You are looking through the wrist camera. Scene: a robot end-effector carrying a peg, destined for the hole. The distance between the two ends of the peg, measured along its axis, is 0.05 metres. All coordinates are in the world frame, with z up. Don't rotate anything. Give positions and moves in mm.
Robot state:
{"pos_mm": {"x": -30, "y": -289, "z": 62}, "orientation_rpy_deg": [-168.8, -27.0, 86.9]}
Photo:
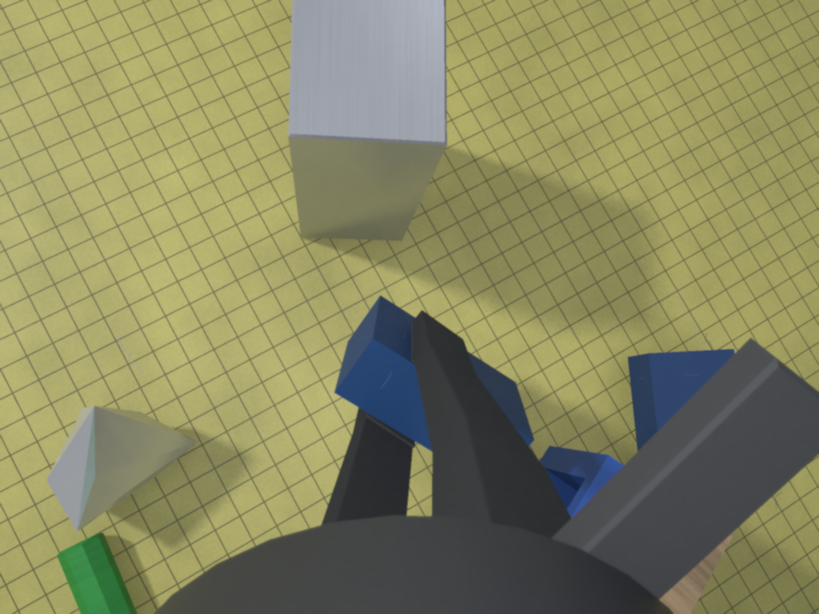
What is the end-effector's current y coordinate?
-289
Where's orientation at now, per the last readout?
[-168.8, -27.0, 86.9]
